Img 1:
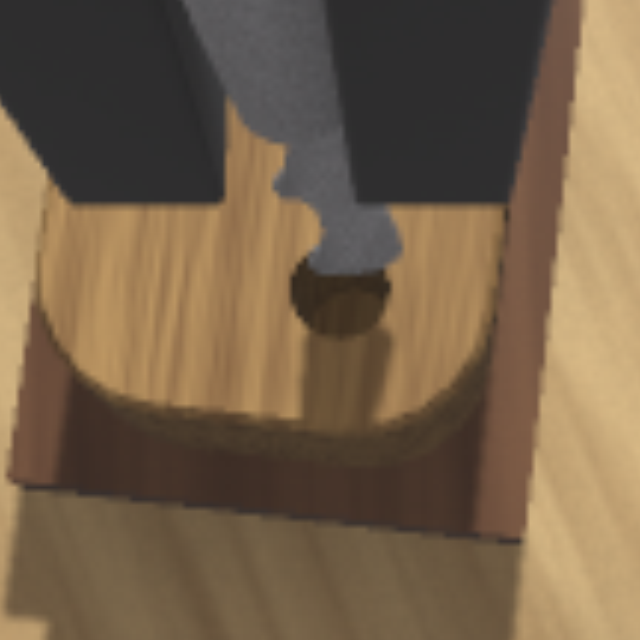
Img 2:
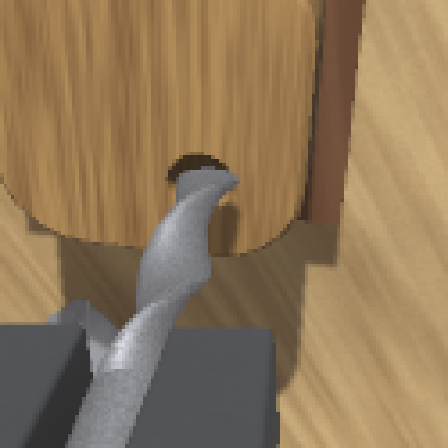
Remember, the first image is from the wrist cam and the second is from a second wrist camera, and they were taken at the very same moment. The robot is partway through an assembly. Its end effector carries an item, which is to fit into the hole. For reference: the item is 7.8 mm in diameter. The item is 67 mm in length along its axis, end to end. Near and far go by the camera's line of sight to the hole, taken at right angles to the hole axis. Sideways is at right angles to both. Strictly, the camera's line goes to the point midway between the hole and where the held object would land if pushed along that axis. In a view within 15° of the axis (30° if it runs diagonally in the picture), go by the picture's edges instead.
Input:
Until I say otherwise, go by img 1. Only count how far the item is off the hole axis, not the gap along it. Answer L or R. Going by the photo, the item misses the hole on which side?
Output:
R
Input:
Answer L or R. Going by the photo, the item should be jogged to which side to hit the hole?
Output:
L
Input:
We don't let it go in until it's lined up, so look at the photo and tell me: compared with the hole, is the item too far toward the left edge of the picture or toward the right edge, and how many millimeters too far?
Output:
Toward the right edge, 2.1 mm
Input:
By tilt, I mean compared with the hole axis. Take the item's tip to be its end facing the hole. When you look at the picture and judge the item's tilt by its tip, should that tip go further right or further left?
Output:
The tip should go further left.
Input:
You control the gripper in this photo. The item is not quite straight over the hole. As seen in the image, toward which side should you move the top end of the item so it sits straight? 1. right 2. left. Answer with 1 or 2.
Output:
1
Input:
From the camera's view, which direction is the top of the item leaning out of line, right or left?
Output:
Left
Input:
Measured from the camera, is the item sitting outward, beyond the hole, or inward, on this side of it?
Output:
Outward
